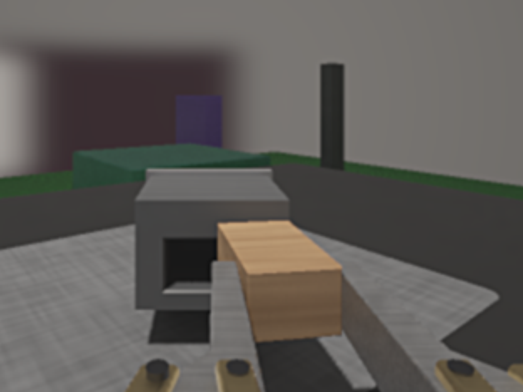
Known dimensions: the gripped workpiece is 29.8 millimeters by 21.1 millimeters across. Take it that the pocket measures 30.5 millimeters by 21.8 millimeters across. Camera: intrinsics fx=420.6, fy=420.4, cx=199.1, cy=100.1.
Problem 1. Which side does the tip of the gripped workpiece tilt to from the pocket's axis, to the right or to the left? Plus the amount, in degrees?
left, 8°

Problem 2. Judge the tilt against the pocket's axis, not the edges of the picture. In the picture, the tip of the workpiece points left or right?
left

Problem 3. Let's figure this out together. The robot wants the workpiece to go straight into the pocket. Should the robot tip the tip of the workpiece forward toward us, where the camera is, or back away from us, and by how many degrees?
Back away from us, 2 degrees.

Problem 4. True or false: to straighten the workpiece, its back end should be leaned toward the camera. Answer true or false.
true

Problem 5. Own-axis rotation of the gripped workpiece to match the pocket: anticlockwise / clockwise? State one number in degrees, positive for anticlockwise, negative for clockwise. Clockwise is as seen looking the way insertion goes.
0

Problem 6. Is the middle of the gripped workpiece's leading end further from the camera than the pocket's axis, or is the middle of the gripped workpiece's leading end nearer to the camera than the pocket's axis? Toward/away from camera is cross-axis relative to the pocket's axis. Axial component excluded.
nearer

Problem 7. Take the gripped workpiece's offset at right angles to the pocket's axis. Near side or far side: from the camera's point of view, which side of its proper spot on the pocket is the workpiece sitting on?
Near side
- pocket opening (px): (200, 265)
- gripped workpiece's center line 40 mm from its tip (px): (285, 291)
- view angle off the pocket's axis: 21°
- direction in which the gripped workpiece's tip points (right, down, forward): [-0.14, -0.01, 0.99]
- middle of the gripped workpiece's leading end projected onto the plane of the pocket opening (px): (251, 244)
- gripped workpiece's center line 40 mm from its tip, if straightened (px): (268, 290)
